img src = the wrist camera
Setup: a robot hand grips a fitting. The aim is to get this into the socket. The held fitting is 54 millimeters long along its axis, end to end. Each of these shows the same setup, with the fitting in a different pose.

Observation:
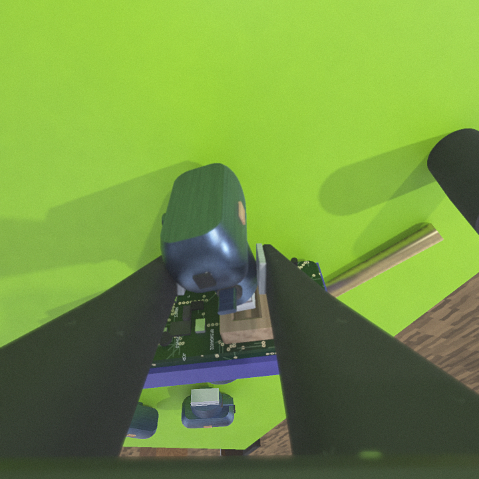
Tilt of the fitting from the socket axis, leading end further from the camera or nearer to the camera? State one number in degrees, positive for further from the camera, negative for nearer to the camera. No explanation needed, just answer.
-2
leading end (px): (243, 288)
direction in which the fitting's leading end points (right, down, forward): [0.31, 0.68, 0.66]

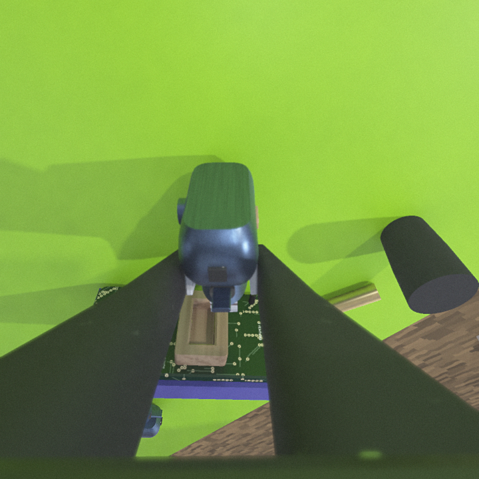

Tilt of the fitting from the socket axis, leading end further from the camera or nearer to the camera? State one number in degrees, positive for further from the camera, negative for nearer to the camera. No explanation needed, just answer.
0
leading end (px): (225, 290)
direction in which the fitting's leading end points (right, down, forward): [0.01, 0.74, 0.67]
